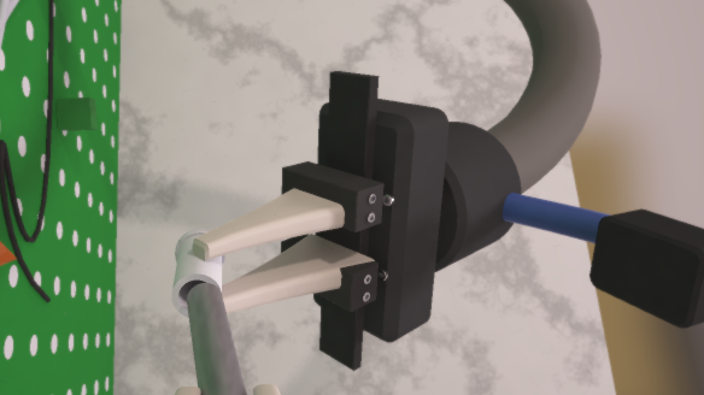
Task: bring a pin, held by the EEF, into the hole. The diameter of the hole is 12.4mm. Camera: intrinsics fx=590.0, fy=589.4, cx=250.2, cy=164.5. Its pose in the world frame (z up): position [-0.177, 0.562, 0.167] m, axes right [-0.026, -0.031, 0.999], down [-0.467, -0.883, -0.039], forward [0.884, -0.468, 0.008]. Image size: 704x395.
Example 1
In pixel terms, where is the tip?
[204, 299]

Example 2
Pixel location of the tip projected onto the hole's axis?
[196, 301]

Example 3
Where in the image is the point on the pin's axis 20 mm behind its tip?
[210, 332]

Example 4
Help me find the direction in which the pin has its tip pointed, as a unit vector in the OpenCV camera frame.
[-0.17, -0.28, 0.94]

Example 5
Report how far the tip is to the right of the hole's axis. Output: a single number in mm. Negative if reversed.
2.7

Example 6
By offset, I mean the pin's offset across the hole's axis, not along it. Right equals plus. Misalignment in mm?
2.7 mm

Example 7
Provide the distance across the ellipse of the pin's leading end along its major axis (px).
36

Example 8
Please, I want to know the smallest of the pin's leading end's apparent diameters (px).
31

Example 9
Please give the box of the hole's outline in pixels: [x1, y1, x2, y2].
[178, 280, 215, 312]

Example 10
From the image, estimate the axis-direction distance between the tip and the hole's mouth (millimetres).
3.3

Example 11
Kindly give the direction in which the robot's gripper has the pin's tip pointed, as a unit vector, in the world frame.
[0.97, -0.19, -0.15]

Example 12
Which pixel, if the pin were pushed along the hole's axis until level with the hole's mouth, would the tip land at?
[204, 294]

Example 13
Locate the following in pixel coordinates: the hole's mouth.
[196, 296]

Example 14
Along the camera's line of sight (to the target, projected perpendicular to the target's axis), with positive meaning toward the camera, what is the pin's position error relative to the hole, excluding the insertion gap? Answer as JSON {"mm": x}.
{"mm": 1.1}

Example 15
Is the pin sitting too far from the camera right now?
No
